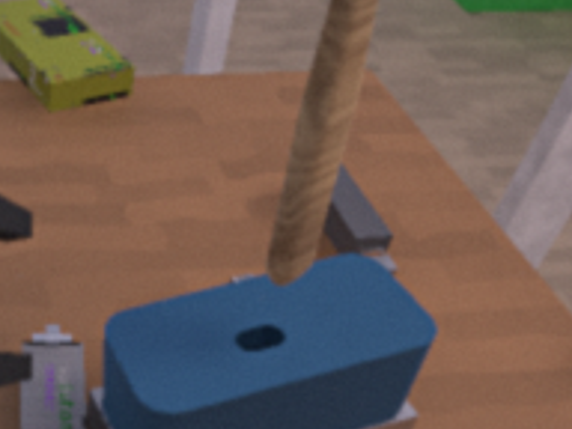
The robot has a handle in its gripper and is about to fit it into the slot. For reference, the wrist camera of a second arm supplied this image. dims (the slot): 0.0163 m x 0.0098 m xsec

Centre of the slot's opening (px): [259, 338]
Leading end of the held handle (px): [285, 276]
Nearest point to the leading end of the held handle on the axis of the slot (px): [276, 267]
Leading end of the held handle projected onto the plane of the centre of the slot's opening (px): [268, 347]
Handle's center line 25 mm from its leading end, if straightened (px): [304, 202]
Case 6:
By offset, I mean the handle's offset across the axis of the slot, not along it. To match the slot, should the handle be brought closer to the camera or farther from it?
Farther
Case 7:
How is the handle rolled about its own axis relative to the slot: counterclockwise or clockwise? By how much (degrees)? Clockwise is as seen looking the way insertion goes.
20° counterclockwise
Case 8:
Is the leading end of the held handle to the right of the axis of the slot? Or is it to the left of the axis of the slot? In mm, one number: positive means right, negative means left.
3.1
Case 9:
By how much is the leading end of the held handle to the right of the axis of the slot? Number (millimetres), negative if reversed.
3.1
